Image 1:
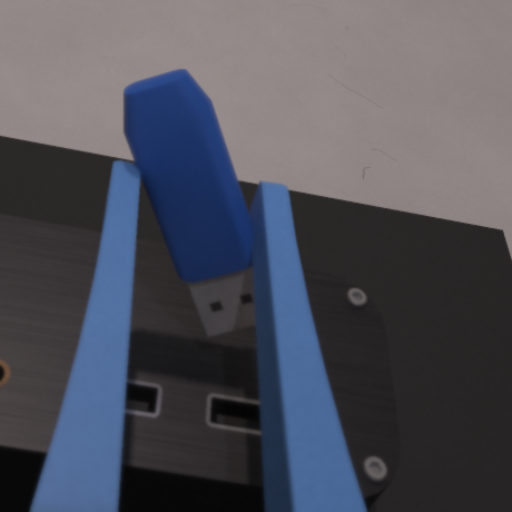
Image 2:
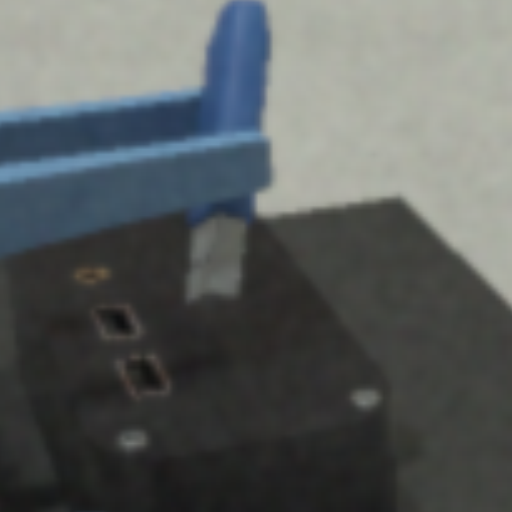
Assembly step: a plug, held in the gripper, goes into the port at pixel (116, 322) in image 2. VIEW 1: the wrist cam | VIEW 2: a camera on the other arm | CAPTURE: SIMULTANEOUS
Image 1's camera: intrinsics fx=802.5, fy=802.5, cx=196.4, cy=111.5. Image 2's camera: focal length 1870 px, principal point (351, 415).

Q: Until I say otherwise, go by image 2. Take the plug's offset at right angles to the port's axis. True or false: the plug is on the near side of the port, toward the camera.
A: True
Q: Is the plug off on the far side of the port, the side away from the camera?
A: No
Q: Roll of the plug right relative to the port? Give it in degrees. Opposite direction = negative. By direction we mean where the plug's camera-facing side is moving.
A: 4.0
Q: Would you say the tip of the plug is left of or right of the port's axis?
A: Right
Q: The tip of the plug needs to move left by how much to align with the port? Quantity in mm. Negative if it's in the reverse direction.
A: 15.1
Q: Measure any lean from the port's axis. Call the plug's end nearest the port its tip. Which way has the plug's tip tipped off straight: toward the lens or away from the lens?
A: Toward the lens, by 33.1°.
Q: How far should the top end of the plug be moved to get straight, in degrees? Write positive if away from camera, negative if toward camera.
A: -33.1°
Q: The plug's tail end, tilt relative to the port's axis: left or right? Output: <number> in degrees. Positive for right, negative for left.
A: 11.5
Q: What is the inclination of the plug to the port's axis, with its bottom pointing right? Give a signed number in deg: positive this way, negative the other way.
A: -11.5
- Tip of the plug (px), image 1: (240, 321)
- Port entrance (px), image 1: (120, 394)
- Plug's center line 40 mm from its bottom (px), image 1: (167, 116)
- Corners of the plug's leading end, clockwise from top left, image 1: (207, 322), (273, 305), (275, 321), (207, 338)
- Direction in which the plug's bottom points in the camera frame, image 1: [0.30, 0.89, 0.34]
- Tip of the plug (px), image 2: (211, 300)
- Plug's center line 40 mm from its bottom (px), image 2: (238, 45)
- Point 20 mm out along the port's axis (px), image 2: (104, 204)
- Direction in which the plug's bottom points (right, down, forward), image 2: [-0.10, 0.99, -0.12]
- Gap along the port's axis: 8.9 mm
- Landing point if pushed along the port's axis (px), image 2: (215, 354)
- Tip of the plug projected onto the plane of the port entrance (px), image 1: (229, 350)
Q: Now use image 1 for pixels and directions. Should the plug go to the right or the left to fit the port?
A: It should go to the left.
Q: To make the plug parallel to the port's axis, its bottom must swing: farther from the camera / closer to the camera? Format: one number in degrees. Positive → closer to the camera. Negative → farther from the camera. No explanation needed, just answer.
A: -13.0
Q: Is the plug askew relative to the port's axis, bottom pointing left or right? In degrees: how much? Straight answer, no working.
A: Right, 32.6 degrees
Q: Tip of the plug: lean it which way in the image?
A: Left
